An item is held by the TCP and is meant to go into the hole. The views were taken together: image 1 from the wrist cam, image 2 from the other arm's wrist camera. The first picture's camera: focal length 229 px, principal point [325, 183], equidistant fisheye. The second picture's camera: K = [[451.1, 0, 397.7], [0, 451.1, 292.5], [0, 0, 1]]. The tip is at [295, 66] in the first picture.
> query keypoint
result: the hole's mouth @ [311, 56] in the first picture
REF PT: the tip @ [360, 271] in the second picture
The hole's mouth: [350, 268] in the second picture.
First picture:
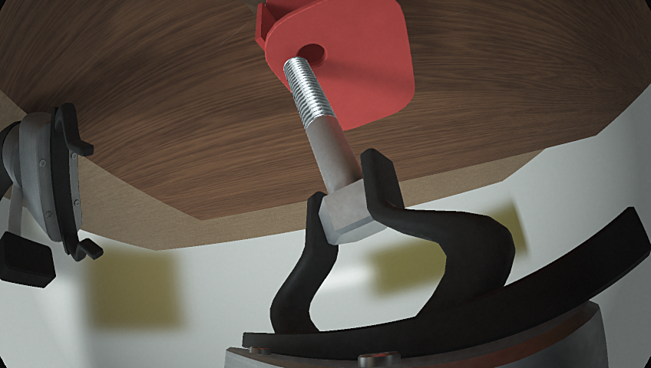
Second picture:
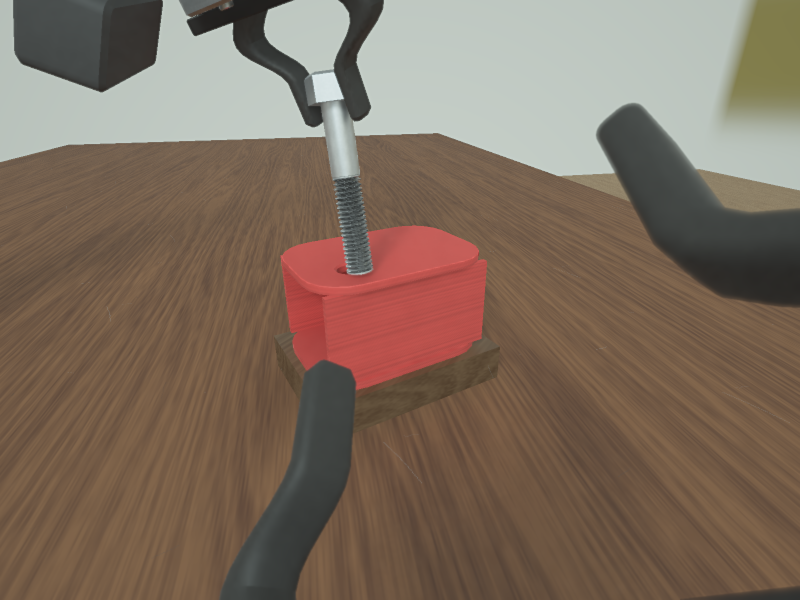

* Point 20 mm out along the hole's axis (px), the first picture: [319, 84]
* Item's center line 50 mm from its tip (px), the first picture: [331, 148]
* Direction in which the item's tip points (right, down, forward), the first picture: [-0.31, -0.84, 0.45]
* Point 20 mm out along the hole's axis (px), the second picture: [348, 225]
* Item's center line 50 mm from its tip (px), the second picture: [342, 152]
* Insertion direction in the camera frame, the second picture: [0.01, 0.91, 0.42]
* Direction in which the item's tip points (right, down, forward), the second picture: [0.12, 0.94, 0.31]
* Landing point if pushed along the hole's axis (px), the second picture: [360, 274]
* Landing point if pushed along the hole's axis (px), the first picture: [295, 65]
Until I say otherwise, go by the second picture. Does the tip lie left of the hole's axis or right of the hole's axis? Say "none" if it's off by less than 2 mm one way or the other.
Right
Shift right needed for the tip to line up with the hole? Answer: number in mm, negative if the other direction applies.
-4.0
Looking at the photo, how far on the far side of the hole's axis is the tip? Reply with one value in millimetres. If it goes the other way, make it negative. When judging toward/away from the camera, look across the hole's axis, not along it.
-7.7
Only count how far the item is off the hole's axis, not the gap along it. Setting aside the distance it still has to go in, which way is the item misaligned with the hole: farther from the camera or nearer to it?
Nearer
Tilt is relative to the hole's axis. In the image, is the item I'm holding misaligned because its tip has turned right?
Yes
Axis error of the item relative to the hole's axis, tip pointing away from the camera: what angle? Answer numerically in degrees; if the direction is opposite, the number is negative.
-7
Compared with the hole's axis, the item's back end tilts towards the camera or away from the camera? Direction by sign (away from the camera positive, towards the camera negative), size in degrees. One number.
+7
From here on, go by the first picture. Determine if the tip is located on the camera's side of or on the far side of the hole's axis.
Far side
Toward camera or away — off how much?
3.1 mm away from the camera.
